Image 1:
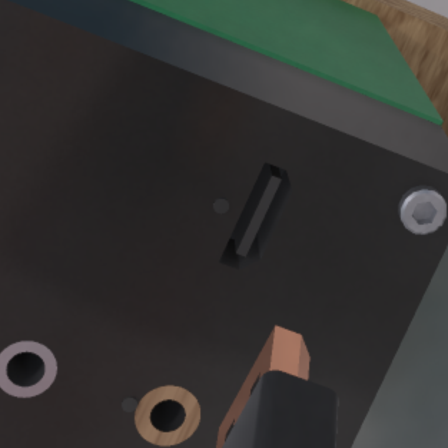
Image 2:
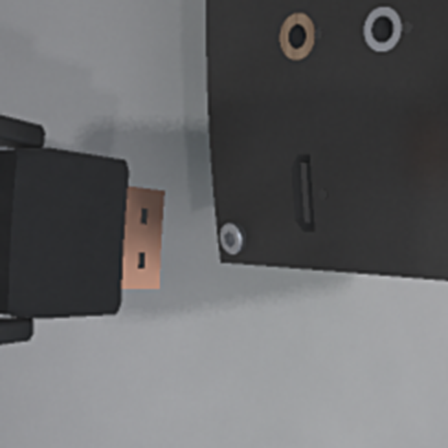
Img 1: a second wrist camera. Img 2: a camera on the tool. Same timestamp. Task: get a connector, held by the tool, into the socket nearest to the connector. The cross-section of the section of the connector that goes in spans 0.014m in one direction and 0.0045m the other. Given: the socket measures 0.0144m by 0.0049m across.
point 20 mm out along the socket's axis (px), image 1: (270, 291)
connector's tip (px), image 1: (268, 383)
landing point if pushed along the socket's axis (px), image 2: (308, 189)
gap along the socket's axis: 38.9 mm
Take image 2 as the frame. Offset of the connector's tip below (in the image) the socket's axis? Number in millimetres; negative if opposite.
-0.4
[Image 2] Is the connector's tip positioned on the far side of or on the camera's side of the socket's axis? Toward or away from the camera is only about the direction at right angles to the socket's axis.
camera's side
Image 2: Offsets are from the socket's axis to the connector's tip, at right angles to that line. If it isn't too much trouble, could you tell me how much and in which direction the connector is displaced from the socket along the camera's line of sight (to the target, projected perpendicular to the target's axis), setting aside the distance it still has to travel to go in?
1.6 mm toward the camera
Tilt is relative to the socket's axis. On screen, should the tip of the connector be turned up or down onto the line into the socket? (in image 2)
up
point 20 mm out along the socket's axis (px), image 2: (229, 216)
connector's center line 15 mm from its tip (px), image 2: (78, 235)
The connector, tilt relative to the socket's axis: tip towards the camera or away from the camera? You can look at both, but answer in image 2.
away
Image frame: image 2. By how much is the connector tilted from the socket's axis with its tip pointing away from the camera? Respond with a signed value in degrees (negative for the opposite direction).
7
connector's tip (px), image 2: (152, 239)
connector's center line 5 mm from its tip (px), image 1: (263, 422)
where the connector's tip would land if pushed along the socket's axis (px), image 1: (246, 219)
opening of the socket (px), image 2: (302, 193)
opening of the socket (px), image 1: (259, 218)
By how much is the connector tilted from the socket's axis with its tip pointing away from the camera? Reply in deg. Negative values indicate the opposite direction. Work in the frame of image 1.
-12
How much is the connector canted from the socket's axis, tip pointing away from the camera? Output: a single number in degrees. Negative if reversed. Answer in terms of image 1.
-12
